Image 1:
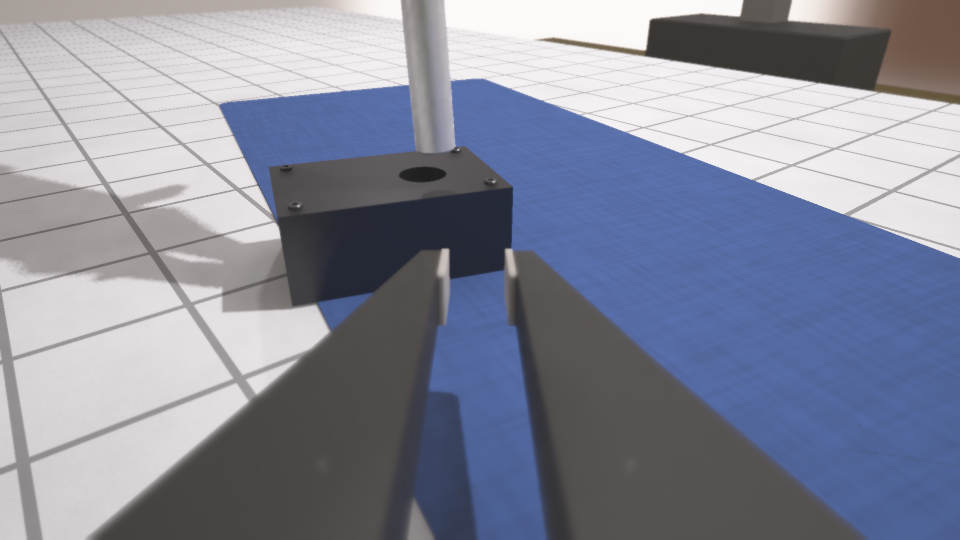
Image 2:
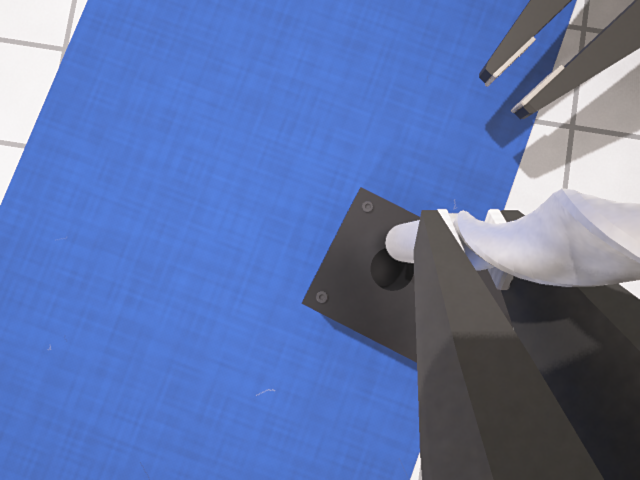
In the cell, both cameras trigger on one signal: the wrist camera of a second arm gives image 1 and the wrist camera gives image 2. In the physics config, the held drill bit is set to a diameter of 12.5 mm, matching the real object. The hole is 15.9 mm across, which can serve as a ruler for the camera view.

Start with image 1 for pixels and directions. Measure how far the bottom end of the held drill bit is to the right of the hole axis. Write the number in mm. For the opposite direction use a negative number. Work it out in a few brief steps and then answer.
Leading end at (435, 151), hole at (422, 174)
Gap along the axis ≈ 10.1 mm
Pushed straight in, it lands at (436, 181)
Its miss has a component of 13.9 px to the right
Scale that way ≈ 3.07 px/mm
Offset = 13.9 / 3.07 = 4.5 mm
Answer: +4.5
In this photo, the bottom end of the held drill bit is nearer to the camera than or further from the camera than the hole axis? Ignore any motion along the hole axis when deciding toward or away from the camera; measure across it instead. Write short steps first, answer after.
Leading end at (435, 151), hole at (422, 174)
Gap along the axis ≈ 10.1 mm
Pushed straight in, it lands at (436, 181)
Its miss has a component of 8.0 px nearer to the camera
Scale that way ≈ 1.02 px/mm
Offset = 8.0 / 1.02 = 7.8 mm
Answer: nearer
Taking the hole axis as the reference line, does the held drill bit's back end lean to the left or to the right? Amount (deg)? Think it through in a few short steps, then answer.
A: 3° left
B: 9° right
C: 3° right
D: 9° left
Leading end at (435, 151)
30 mm back along its center line: (426, 50)
If it were straight, that would be at (432, 50)
The difference has a component of 5.3 px to the left
At about 3.45 px/mm, that's 5.3 / 3.45 = 1.5 mm
Its back end leans asin(1.5 / 30) = 3° that way, so its leading end points to the right
Answer: A
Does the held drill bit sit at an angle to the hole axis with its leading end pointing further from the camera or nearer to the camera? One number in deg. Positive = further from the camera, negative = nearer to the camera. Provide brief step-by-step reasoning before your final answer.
If it were straight, the held drill bit would be seen about 73° from end-on
It's seen about 74° from end-on
Its back end leans 74 - 73 = 1° further from the camera, so its leading end points nearer to the camera
Answer: -1
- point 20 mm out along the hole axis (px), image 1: (419, 113)
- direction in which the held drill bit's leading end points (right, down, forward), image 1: [0.05, 0.89, 0.46]
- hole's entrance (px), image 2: (392, 268)
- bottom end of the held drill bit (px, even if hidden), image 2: (403, 242)
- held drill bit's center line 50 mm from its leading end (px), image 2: (461, 240)
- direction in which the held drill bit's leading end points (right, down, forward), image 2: [-0.04, 0.01, 1.00]
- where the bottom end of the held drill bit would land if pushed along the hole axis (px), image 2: (397, 244)
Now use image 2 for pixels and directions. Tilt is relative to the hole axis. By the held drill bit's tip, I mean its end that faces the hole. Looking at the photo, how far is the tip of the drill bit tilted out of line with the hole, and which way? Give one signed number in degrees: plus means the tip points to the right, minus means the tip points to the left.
-2°
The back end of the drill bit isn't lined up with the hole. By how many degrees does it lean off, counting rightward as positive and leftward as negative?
+2°
